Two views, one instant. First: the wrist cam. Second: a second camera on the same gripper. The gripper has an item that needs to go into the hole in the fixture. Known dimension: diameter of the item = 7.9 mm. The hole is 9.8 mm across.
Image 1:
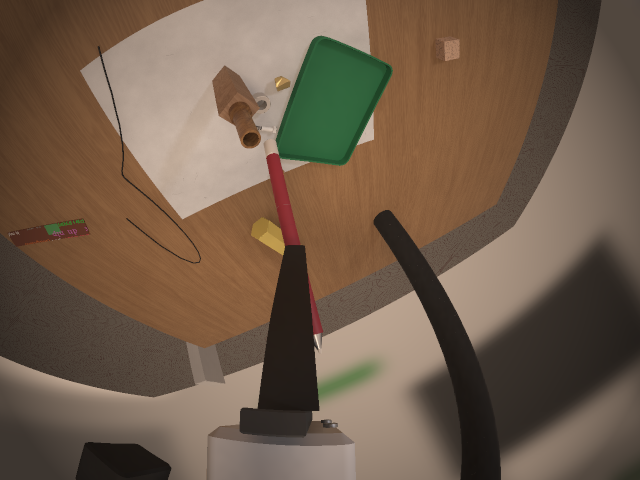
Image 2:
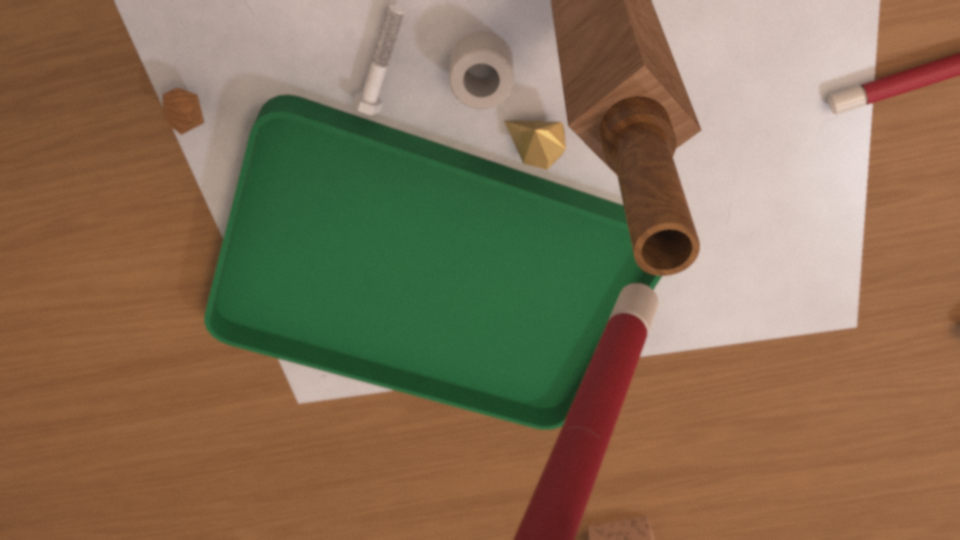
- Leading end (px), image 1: (269, 142)
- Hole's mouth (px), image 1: (250, 139)
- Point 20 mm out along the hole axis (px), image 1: (257, 155)
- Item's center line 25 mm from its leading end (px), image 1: (276, 174)
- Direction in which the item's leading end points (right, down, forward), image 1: [-0.25, -0.92, 0.29]
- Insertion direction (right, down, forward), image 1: [-0.39, -0.73, 0.56]
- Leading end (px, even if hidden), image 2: (639, 297)
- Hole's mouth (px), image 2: (666, 249)
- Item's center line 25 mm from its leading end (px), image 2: (611, 368)
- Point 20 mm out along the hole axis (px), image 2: (684, 316)
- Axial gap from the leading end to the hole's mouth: 1.2 mm
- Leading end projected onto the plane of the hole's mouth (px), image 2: (639, 294)
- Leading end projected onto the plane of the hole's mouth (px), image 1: (269, 141)
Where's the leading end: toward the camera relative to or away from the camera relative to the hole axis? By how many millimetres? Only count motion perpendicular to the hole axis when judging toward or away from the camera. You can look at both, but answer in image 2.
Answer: 9.4 mm away
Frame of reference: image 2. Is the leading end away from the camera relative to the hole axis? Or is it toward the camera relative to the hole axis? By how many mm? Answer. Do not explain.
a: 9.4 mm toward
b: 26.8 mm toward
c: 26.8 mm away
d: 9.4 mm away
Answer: d
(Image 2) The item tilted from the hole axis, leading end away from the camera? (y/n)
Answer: Yes
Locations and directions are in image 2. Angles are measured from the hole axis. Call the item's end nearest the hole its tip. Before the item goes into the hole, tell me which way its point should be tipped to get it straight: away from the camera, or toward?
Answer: Toward
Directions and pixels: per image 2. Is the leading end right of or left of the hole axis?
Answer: Left
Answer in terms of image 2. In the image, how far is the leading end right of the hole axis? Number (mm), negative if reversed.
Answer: -7.2
